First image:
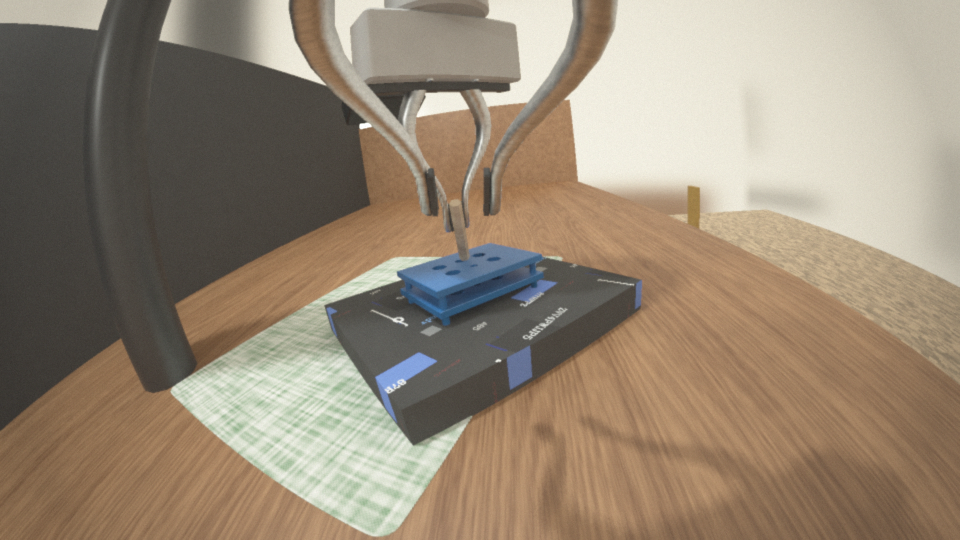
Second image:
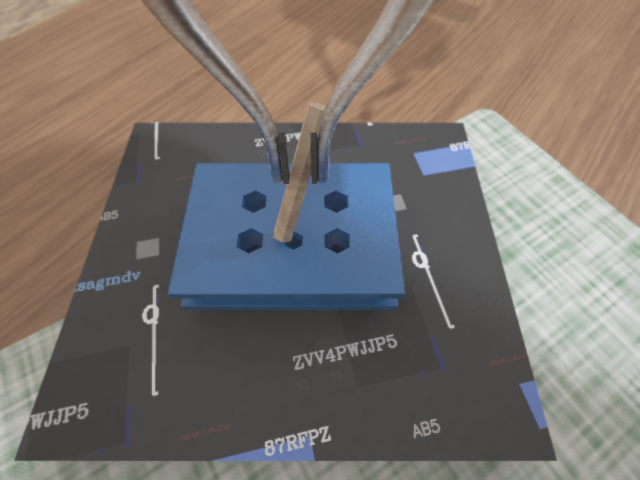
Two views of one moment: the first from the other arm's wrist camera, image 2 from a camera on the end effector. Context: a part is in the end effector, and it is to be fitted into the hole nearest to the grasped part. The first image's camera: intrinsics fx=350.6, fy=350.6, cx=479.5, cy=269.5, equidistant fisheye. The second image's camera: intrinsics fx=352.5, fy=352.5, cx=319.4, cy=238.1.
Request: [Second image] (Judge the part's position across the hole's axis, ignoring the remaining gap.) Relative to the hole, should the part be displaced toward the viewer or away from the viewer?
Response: Toward the viewer

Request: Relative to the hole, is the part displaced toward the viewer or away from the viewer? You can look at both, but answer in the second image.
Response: Away from the viewer

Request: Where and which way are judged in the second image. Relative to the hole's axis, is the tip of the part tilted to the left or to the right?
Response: left

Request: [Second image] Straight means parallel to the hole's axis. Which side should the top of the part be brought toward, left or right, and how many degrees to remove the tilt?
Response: Left, 21.0°

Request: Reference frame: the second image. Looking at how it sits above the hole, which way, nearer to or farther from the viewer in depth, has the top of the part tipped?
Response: Away from the viewer

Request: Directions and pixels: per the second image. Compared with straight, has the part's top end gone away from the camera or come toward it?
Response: Away
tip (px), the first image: (464, 257)
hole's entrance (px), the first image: (459, 261)
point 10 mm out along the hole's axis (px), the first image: (457, 248)
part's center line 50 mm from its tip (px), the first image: (455, 205)
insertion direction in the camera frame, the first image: [0.12, 0.94, 0.31]
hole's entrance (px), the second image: (293, 240)
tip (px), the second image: (282, 236)
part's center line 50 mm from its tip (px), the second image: (317, 113)
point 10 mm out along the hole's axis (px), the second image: (291, 227)
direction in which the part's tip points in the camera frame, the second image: [-0.29, 0.79, 0.54]
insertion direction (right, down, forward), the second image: [0.00, 0.49, 0.87]
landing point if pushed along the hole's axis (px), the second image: (282, 238)
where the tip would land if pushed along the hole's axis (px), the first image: (464, 259)
